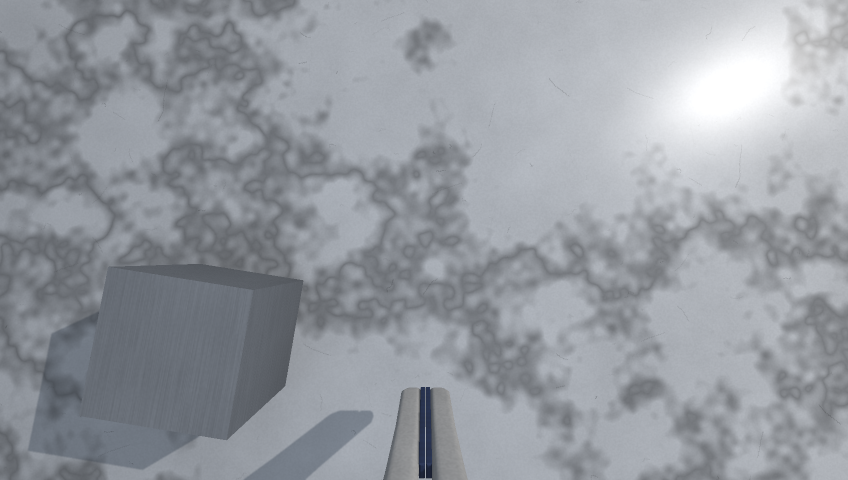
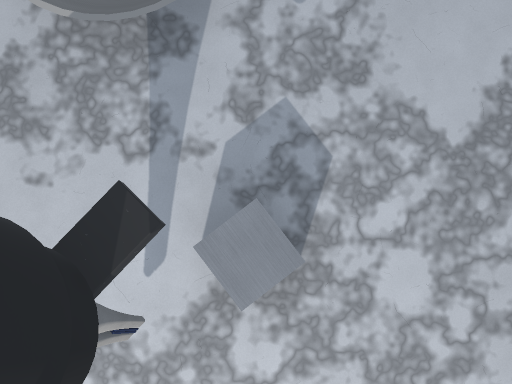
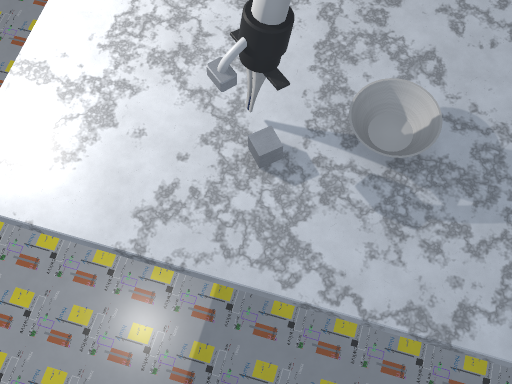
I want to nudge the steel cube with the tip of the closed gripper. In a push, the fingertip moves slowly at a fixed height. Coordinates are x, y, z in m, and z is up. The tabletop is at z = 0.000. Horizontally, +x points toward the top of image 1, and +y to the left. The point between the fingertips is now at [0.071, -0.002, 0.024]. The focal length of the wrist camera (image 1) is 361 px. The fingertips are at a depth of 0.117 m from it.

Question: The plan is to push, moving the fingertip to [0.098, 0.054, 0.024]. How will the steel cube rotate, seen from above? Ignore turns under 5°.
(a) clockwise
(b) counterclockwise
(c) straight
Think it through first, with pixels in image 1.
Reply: The push goes from [425, 392] to [256, 308].
In image 1, it goes mostly left.
The center of mass is at [211, 336]. Projected to the push's height, it's at [205, 338].
The push's line passes above the center of mass.
Pushing left, above the center of mass, turns it counterclockwise.
Answer: b
